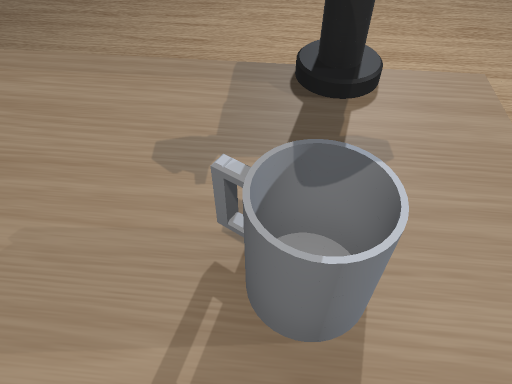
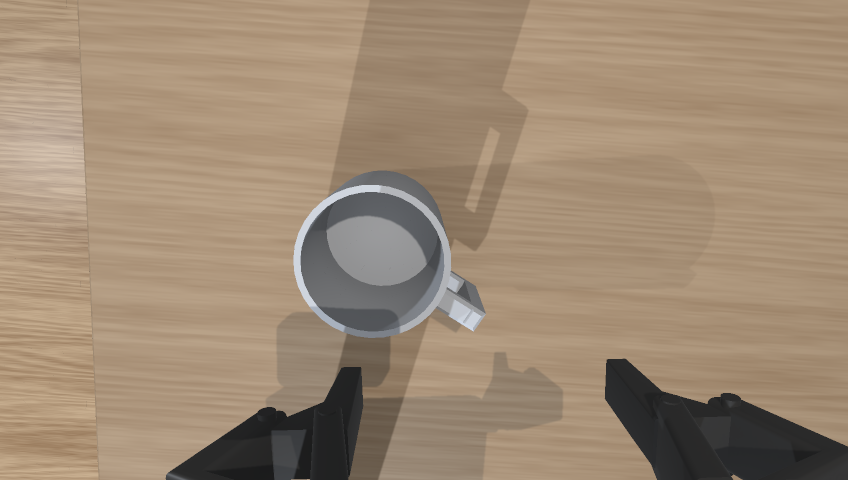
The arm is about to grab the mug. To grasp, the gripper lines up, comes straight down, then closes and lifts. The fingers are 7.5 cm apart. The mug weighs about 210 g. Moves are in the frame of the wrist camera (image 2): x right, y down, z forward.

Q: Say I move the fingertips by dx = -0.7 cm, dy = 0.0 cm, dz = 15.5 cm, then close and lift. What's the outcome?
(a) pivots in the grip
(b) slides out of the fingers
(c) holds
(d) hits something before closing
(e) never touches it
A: d

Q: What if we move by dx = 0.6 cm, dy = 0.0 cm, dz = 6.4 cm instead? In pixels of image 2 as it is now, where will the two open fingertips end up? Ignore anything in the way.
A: (393, 347) and (570, 341)

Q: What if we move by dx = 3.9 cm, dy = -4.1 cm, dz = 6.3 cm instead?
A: (471, 250) and (649, 244)

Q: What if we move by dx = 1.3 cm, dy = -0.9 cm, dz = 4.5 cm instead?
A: (407, 334) and (600, 328)
